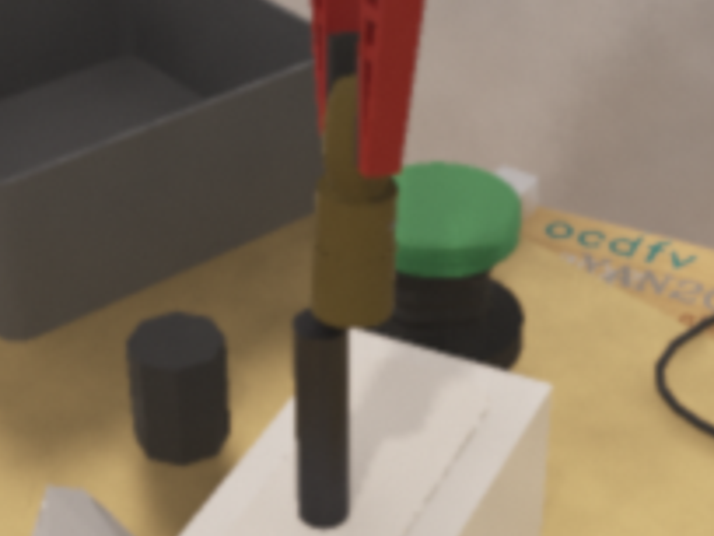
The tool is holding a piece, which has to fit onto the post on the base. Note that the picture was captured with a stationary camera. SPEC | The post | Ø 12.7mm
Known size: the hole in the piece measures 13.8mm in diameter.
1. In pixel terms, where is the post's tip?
(320, 323)
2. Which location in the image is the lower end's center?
(351, 308)
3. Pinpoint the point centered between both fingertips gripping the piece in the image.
(359, 154)
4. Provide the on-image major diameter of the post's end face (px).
58 px
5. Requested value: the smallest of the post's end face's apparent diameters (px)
34 px
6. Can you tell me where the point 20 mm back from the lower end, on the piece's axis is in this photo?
(355, 228)
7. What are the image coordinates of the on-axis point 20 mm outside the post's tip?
(319, 247)
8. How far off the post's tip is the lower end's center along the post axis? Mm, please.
2.2 mm
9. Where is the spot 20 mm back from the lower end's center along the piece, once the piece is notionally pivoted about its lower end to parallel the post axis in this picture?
(350, 232)
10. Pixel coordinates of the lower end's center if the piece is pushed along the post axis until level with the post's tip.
(351, 316)
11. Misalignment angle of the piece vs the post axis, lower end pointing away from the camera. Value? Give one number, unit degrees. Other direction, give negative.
-5
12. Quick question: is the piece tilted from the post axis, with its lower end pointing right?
no
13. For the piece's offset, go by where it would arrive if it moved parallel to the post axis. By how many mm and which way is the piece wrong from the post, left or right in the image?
6.9 mm right
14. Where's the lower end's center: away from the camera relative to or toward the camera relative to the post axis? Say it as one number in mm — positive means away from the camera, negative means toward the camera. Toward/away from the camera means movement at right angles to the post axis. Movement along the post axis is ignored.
2.5
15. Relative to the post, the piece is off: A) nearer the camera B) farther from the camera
B
